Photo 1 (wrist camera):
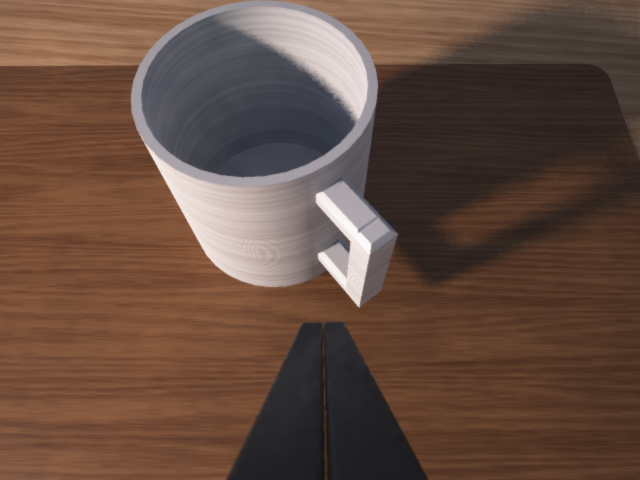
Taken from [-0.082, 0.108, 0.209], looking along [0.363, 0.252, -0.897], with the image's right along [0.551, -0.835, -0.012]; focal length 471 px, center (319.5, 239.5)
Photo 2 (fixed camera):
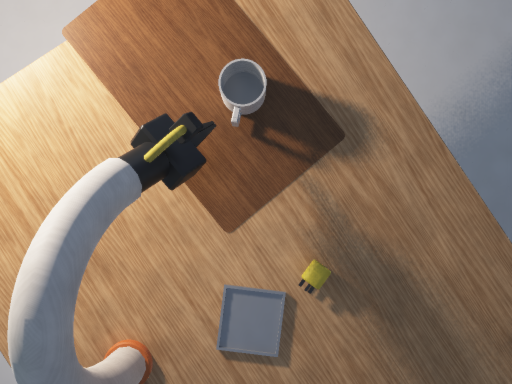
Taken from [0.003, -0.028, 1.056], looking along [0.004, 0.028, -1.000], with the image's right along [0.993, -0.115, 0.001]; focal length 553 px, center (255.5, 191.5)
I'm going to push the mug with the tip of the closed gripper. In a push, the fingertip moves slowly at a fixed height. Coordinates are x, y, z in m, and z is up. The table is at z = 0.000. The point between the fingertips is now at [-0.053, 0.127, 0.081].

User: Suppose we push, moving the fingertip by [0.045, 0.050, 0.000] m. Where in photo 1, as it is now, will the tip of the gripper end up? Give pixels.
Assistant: [273, 140]

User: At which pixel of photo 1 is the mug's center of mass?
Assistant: [278, 176]

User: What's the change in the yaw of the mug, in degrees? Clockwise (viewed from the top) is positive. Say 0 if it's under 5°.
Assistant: 0

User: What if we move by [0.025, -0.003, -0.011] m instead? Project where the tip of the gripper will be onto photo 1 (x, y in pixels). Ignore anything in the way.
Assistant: [375, 279]
